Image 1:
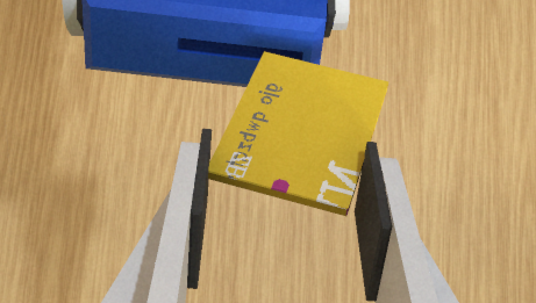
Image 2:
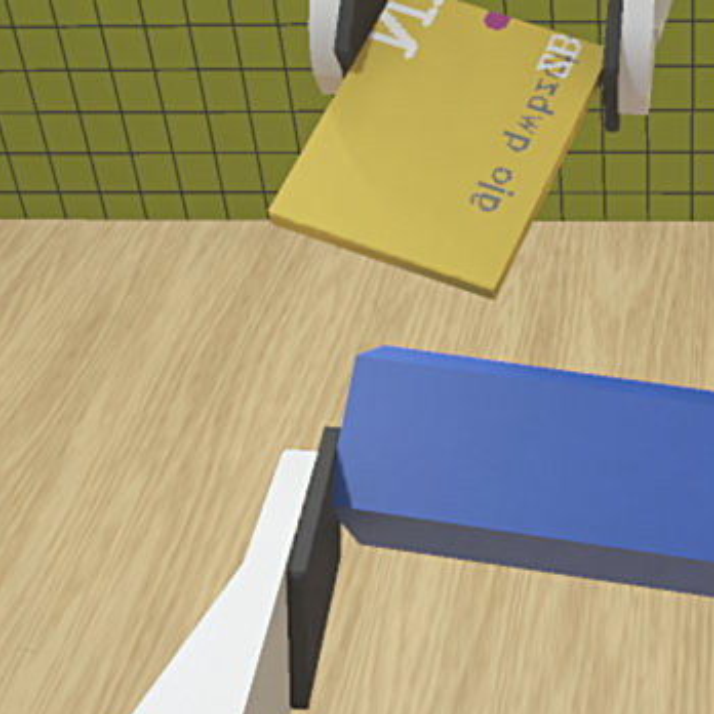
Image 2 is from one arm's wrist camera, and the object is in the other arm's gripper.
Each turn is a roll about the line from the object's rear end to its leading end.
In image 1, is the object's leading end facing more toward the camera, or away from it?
Away
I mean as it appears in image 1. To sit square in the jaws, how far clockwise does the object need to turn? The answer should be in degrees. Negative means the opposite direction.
2
